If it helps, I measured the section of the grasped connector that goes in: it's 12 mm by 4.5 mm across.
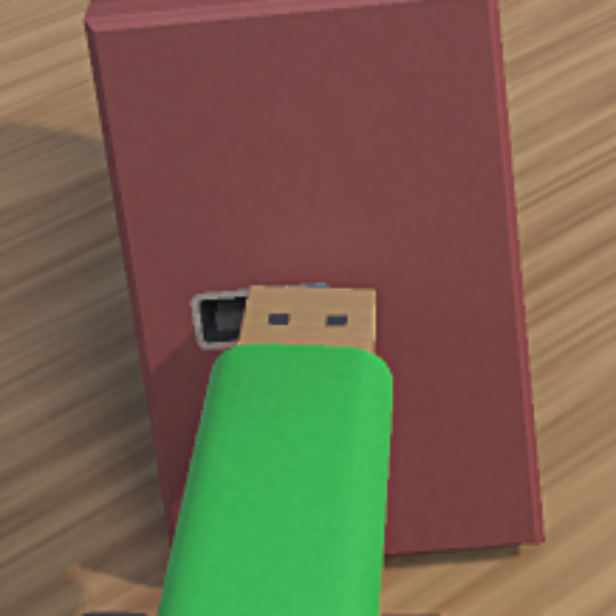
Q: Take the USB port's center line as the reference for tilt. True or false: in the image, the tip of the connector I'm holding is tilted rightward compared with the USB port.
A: True
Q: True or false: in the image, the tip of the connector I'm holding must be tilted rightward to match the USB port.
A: False
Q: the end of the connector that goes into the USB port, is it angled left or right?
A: right
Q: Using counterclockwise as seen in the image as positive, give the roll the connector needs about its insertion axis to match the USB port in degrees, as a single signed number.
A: 6
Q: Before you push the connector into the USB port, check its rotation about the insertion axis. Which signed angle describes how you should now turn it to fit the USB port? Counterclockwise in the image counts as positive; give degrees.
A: +6°
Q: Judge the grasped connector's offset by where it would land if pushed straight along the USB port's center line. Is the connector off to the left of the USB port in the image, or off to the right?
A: It's off to the right.
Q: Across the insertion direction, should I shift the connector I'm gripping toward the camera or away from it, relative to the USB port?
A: I should shift it away from the camera.
